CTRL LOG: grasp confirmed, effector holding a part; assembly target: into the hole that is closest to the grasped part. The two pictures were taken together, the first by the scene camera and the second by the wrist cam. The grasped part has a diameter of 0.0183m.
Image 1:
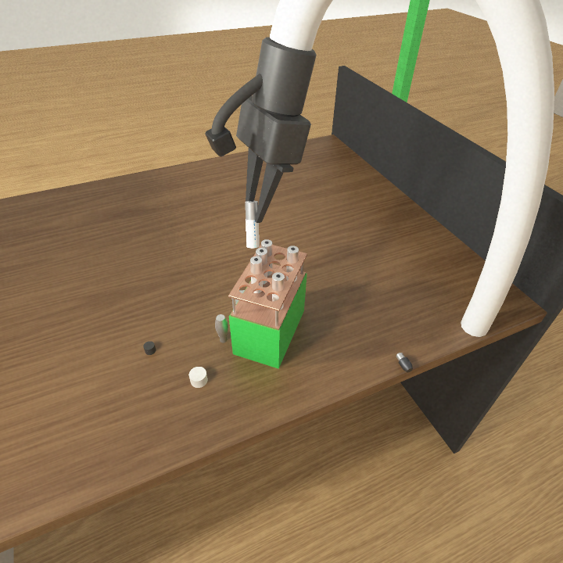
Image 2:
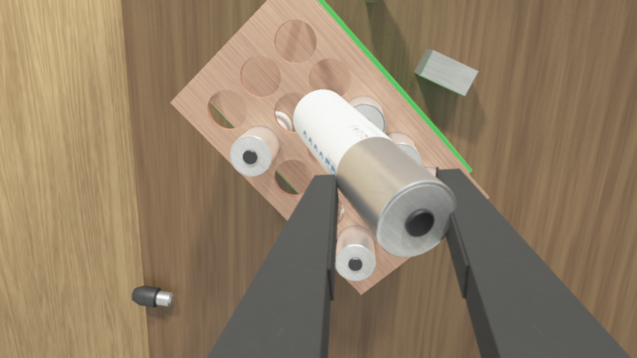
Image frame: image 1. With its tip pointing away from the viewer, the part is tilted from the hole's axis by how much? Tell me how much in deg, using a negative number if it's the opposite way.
-25

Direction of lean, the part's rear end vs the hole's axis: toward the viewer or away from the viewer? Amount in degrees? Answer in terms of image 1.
away, 25 degrees

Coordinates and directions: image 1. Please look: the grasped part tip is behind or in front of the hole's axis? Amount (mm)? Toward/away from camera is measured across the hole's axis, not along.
behind, 3 mm
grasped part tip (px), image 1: (253, 246)
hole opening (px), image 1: (250, 279)
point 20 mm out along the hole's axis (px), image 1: (250, 270)
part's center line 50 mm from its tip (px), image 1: (251, 212)
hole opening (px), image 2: (329, 79)
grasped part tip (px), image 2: (320, 116)
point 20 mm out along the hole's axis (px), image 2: (326, 84)
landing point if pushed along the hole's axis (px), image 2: (331, 93)
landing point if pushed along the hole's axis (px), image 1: (254, 278)
